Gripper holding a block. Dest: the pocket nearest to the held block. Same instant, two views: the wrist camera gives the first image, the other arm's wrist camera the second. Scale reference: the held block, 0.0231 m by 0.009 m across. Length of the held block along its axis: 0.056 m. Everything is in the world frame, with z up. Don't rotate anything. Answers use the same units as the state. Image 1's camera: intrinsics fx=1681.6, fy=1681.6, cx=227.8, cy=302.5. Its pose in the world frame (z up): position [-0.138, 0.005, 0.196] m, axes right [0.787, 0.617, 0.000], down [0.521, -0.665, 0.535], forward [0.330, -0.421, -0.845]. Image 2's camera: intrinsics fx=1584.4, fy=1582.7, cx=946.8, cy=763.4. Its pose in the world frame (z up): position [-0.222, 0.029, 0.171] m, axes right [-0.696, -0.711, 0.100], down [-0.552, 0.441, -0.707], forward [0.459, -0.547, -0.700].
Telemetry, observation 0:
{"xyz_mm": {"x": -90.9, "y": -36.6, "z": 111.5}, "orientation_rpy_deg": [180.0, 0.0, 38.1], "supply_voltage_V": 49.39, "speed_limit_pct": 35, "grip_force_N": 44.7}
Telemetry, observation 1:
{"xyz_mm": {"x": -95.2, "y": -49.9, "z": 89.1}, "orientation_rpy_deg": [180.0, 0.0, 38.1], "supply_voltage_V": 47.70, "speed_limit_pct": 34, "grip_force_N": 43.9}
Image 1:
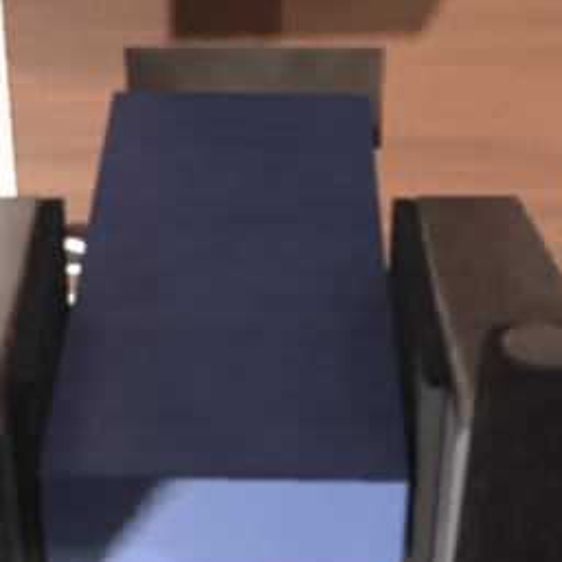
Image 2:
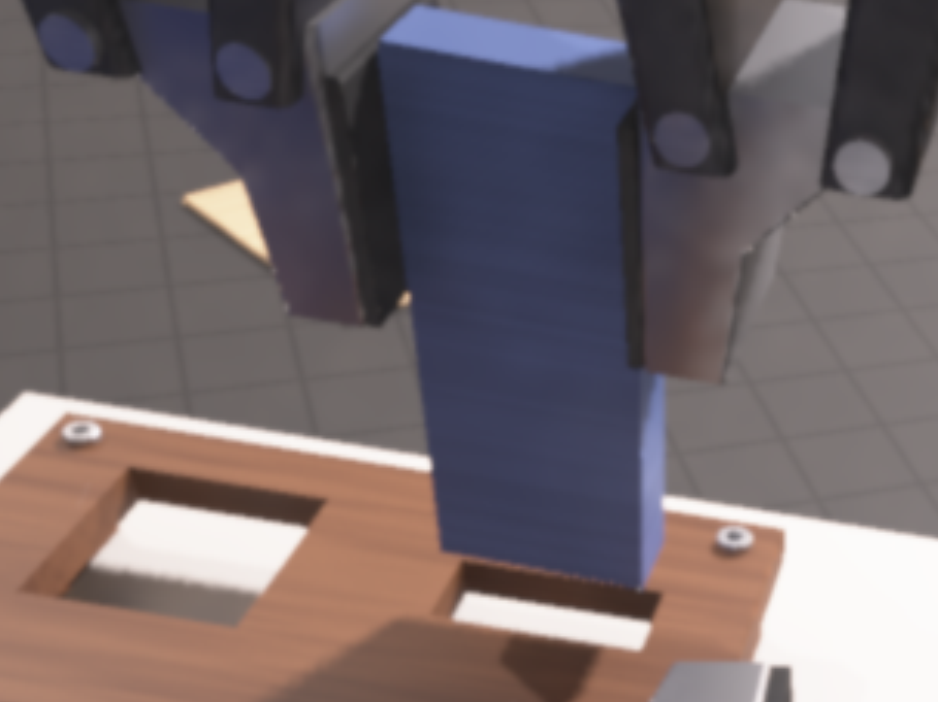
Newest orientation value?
[180.0, 0.0, 38.1]
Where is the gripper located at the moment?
{"x": -95.2, "y": -49.9, "z": 89.1}
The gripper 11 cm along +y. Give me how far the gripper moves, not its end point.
{"x": 0.0, "y": 110.0, "z": 0.0}
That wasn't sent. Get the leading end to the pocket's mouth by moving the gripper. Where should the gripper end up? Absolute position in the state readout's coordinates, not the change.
{"x": -93.8, "y": -49.4, "z": 80.3}
